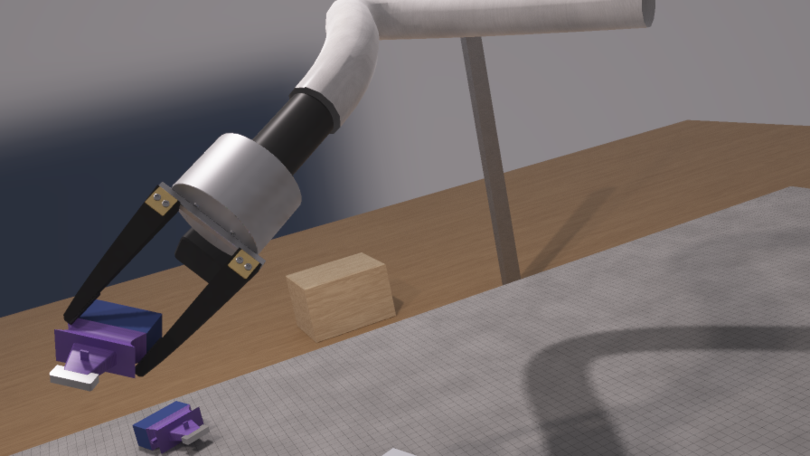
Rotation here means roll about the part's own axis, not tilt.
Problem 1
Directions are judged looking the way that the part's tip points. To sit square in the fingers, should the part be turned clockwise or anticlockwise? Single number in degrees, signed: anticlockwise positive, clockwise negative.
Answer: 26
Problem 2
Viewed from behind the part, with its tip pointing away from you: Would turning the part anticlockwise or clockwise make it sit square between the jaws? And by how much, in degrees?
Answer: 26° anticlockwise
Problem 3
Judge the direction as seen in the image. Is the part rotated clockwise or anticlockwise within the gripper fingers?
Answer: Anticlockwise
